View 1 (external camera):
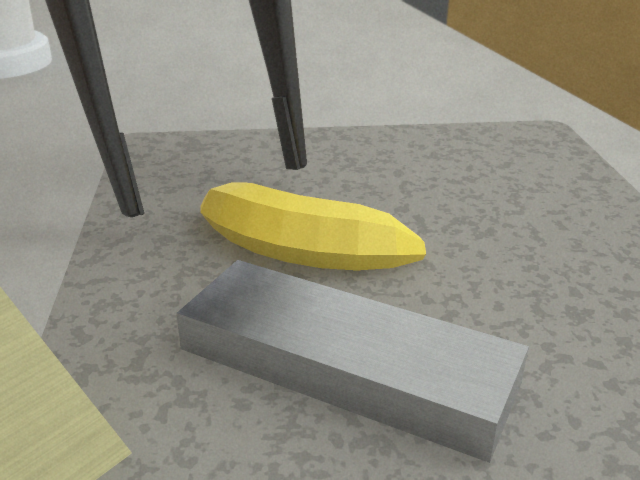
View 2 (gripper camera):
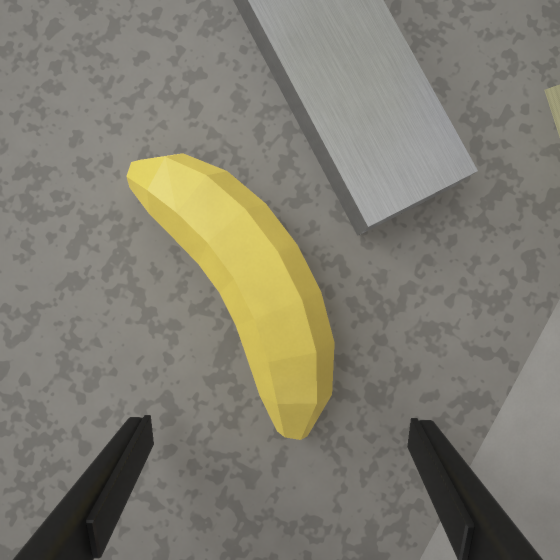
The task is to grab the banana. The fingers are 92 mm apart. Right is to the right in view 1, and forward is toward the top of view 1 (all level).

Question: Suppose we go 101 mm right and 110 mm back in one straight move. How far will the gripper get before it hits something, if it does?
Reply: About 72 mm
